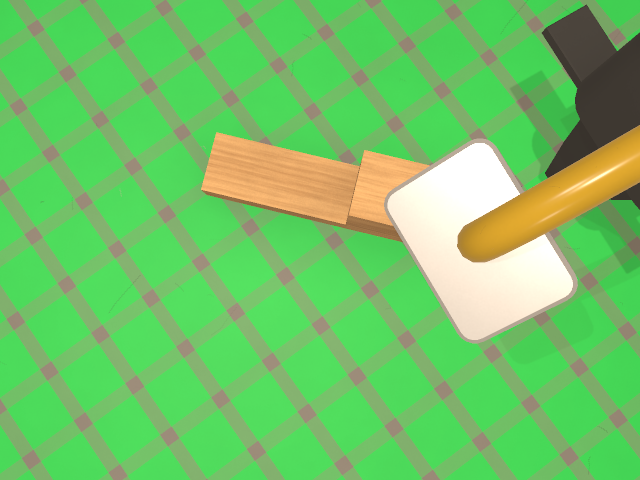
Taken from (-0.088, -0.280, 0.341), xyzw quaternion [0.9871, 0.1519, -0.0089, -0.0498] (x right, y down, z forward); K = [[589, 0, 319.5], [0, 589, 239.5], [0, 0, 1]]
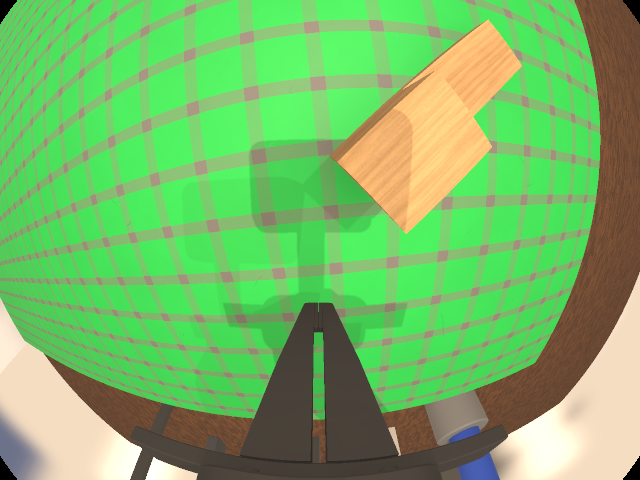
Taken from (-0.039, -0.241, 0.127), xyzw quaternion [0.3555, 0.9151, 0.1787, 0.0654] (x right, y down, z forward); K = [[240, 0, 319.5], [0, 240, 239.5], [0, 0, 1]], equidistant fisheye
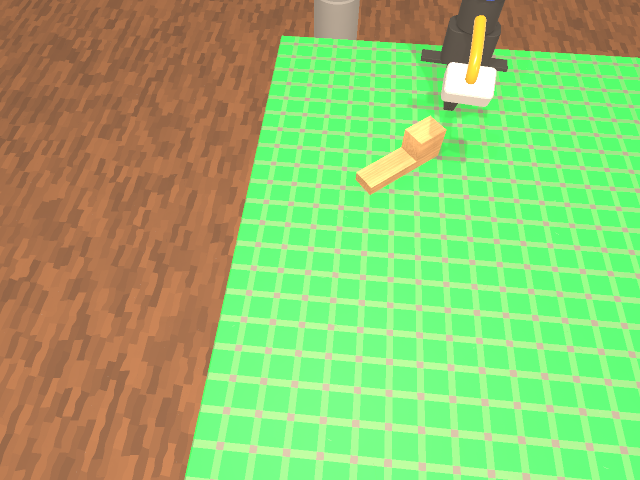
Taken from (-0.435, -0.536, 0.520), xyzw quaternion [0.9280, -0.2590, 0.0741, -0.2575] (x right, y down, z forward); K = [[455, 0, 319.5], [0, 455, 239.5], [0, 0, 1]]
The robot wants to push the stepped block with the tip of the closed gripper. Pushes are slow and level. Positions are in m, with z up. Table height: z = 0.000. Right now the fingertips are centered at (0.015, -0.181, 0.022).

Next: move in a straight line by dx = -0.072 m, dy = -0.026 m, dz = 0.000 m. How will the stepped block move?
It slides along with almost no turn.

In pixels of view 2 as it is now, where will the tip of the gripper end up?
(398, 179)
